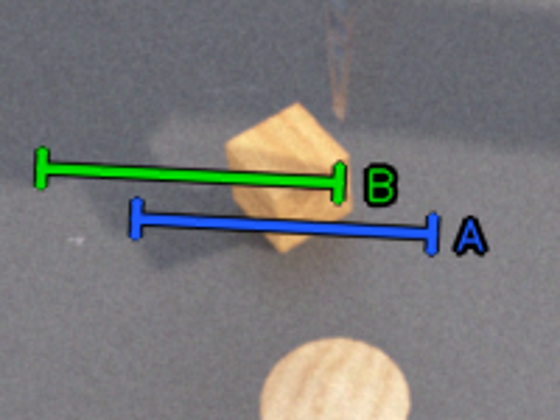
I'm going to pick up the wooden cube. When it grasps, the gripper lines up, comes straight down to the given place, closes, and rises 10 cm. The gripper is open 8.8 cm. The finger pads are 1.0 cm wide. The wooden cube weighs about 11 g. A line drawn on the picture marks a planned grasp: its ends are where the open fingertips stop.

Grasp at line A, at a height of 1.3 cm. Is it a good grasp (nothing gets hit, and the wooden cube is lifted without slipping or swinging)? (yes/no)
no
